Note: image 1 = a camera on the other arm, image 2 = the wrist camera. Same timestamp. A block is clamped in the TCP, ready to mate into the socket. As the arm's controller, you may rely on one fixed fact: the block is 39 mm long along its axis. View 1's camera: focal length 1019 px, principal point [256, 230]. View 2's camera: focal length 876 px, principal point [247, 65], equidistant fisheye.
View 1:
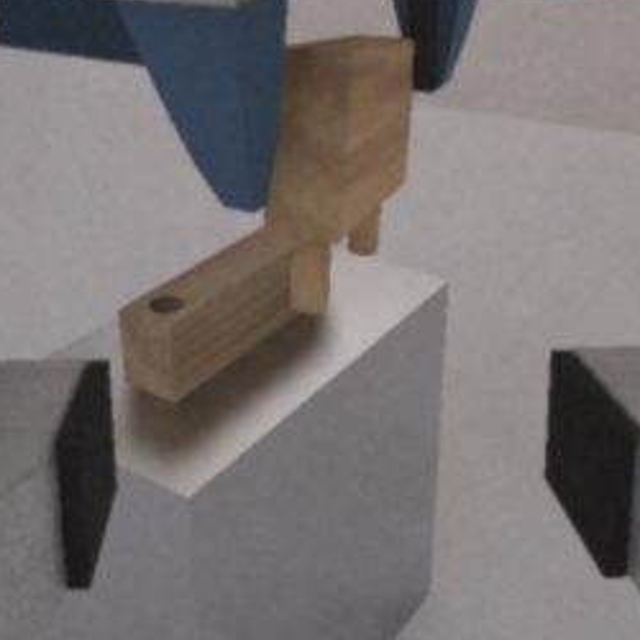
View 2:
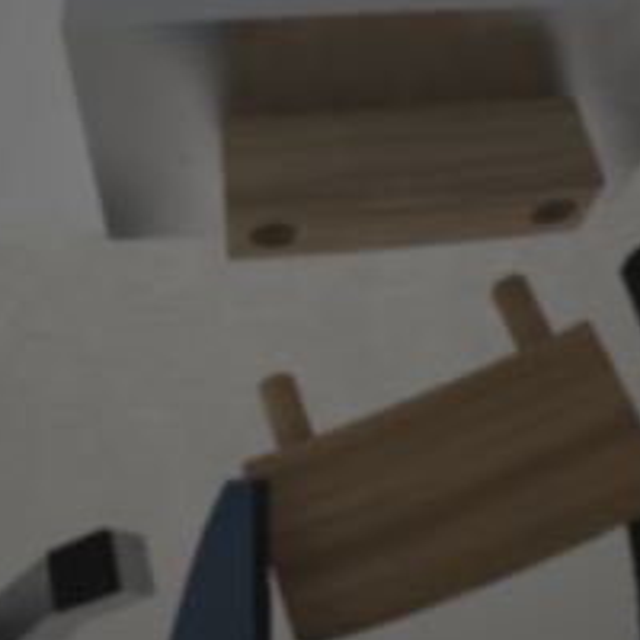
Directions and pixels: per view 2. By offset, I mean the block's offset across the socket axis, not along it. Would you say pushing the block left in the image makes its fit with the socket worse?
Yes
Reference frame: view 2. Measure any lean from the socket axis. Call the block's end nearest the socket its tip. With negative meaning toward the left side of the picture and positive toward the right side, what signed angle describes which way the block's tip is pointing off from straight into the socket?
-11°
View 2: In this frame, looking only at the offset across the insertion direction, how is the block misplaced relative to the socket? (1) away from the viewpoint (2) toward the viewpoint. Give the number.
1
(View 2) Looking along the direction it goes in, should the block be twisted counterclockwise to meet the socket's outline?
No.
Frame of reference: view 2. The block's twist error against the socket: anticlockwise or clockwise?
The twist error is anticlockwise.
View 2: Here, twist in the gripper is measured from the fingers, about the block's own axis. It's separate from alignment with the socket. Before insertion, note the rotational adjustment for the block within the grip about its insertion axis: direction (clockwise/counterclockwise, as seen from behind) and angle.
Clockwise, 18°
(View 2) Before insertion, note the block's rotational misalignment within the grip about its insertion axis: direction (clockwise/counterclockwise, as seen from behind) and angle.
Counterclockwise, 18°
